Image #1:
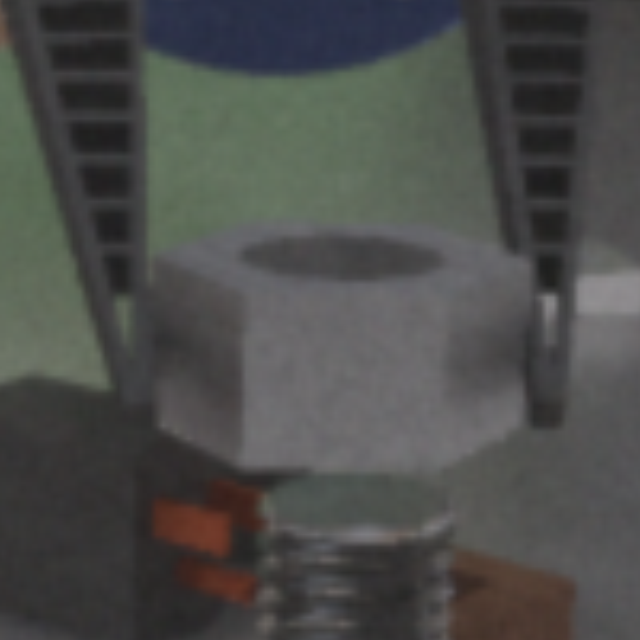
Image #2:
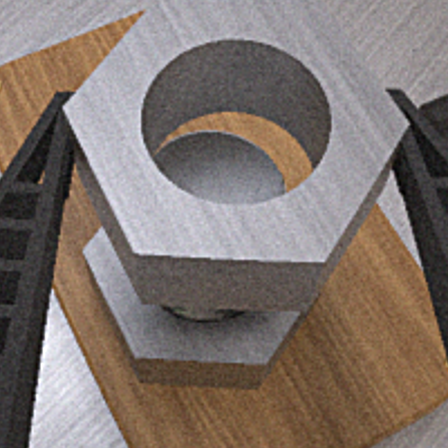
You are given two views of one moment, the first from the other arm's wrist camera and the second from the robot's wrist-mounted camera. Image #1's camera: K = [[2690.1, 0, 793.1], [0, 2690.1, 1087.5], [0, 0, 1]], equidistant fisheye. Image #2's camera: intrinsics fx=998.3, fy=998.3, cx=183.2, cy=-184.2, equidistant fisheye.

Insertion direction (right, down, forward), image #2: [0.00, 0.72, 0.70]
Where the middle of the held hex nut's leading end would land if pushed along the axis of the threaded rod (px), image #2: [228, 208]

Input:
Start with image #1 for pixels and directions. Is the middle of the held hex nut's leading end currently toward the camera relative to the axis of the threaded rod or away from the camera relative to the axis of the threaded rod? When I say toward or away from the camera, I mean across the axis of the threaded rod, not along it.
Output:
Away

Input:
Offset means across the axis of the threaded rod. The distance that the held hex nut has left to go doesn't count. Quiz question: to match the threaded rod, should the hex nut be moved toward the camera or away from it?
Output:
Toward it
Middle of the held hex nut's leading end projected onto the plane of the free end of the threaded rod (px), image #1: [333, 493]
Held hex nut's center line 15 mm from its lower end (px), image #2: [234, 137]
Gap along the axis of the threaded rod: 8.7 mm
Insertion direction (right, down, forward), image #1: [-0.09, 0.86, 0.50]
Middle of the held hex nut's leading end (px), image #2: [230, 184]
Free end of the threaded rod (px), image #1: [358, 499]
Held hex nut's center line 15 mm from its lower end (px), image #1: [340, 301]

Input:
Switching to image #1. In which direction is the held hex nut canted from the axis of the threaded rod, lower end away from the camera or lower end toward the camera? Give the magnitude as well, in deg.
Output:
0°

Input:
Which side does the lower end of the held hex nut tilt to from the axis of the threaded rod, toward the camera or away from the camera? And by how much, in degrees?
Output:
0°
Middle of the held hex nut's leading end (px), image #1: [335, 423]
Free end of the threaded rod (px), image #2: [210, 193]
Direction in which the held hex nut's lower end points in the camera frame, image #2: [0.00, 0.72, 0.70]

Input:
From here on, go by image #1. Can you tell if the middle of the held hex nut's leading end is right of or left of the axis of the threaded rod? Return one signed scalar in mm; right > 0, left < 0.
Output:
-3.0

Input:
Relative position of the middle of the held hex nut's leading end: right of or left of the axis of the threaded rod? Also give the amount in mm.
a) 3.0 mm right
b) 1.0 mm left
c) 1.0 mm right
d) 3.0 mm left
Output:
d
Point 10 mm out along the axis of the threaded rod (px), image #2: [211, 165]
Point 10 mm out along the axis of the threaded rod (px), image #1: [361, 419]

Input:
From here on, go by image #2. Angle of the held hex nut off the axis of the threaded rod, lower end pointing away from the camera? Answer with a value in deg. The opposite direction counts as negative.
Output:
0
